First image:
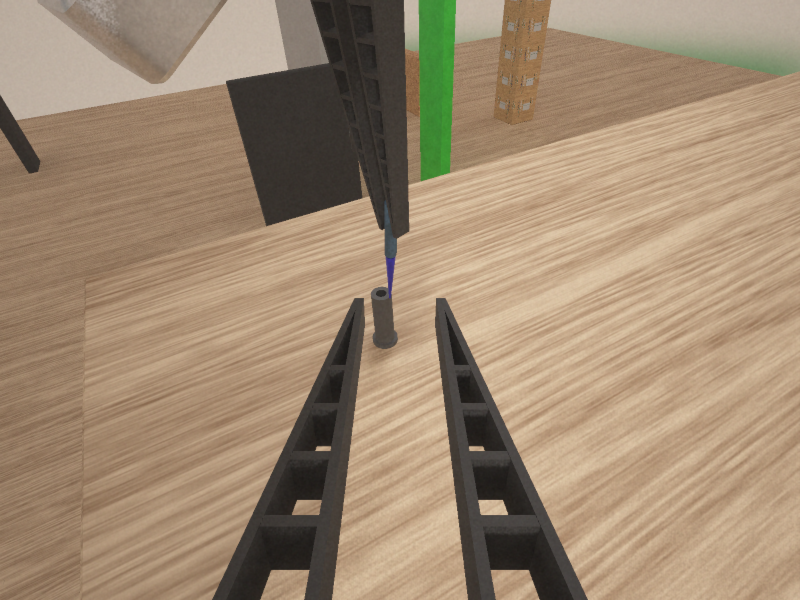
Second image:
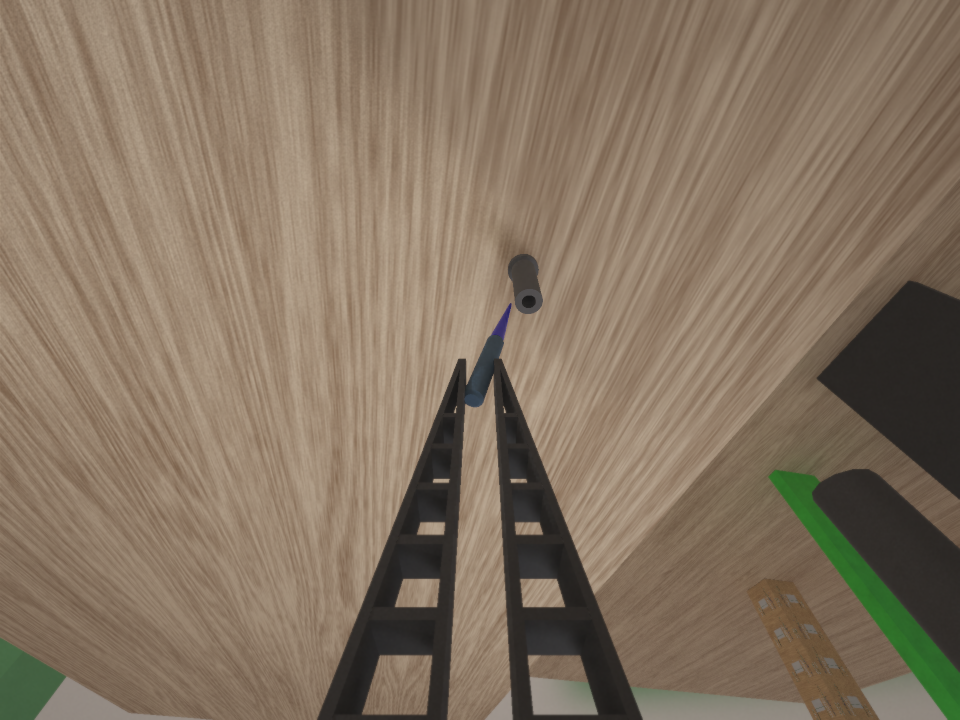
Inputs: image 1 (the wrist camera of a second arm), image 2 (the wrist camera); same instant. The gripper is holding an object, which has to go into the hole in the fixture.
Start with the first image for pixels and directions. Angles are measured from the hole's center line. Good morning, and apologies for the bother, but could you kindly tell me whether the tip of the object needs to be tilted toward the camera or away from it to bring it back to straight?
Toward
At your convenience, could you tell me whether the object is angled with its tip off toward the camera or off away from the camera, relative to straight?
Away
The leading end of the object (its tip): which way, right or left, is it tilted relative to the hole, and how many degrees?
Left, 3°
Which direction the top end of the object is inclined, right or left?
It is inclined to the right.
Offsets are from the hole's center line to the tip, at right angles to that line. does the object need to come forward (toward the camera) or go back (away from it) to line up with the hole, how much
back, 6.8 mm
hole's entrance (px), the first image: [381, 293]
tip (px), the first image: [390, 297]
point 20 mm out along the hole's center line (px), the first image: [378, 267]
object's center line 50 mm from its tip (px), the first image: [390, 237]
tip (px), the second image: [510, 304]
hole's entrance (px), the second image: [528, 301]
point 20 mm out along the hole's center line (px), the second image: [532, 323]
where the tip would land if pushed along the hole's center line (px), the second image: [510, 302]
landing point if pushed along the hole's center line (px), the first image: [390, 299]
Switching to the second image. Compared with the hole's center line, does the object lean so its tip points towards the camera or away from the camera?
away
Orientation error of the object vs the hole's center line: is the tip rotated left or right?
right
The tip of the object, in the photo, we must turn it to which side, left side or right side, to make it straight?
left
